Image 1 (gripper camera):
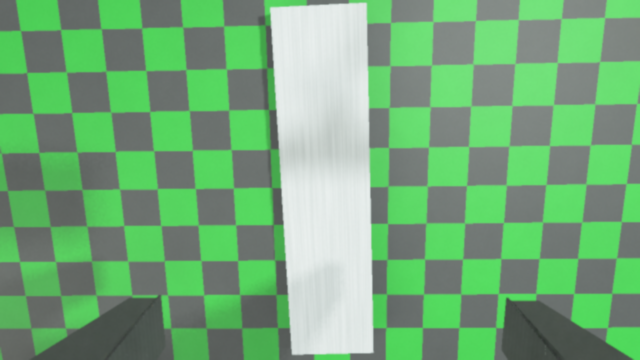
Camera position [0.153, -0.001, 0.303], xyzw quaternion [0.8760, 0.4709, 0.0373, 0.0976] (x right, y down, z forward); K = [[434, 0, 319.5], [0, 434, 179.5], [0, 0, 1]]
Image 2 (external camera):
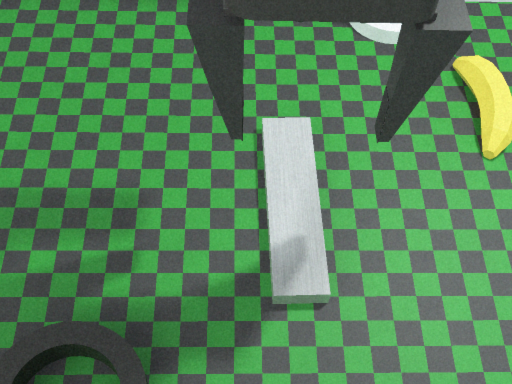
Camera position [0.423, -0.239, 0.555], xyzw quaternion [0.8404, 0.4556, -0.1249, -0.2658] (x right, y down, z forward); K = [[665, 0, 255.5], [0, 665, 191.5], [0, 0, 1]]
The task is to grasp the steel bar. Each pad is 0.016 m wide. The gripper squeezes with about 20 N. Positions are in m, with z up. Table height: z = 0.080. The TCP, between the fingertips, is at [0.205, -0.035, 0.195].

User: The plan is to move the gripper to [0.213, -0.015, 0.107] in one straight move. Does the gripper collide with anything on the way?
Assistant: No

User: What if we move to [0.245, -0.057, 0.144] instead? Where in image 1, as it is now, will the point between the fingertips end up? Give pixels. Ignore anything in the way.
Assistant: [341, 356]

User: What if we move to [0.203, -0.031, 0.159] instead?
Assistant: [337, 257]

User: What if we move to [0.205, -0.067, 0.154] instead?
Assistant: [261, 306]

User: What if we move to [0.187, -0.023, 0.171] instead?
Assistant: [331, 218]

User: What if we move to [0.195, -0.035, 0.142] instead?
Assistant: [316, 230]
